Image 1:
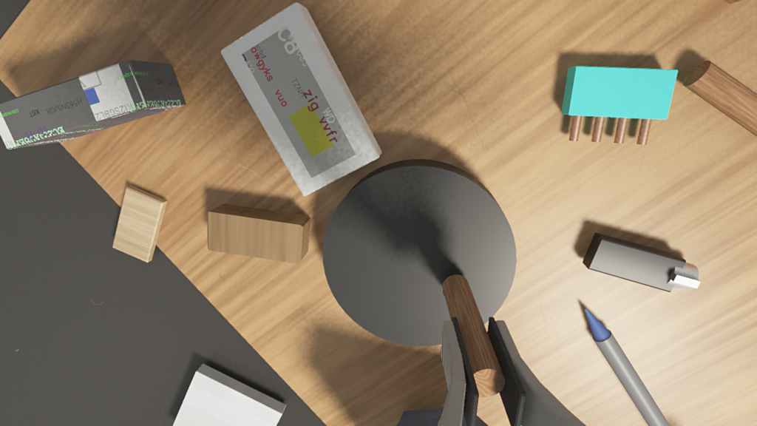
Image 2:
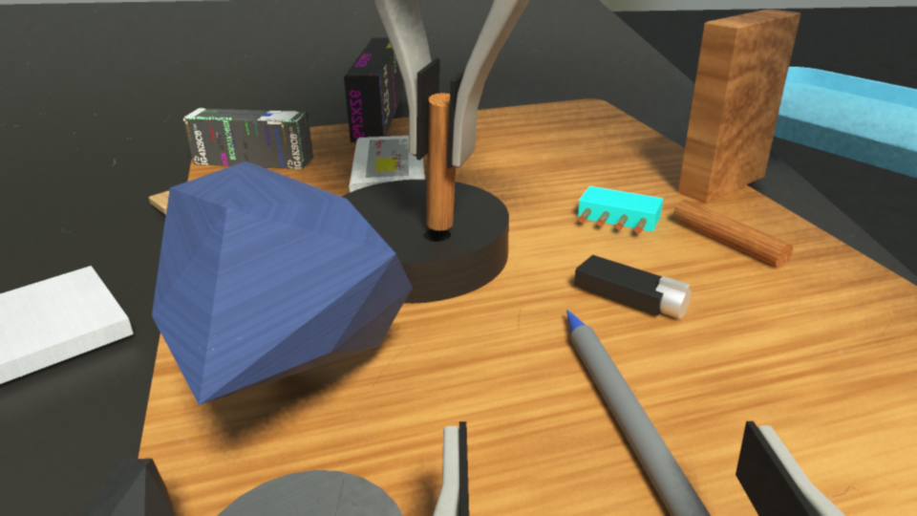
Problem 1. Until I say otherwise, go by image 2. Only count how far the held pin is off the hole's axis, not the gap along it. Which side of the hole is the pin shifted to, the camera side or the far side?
The far side, 3.3 mm.

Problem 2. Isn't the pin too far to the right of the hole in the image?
Yes

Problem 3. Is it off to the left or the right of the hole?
right

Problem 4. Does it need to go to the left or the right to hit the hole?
left

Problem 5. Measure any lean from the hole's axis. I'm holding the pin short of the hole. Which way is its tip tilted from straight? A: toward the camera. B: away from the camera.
B

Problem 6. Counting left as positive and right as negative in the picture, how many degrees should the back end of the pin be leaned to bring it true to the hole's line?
3°

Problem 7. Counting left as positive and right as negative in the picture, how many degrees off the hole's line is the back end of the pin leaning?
-3°

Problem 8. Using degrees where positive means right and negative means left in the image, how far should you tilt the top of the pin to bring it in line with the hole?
-3°
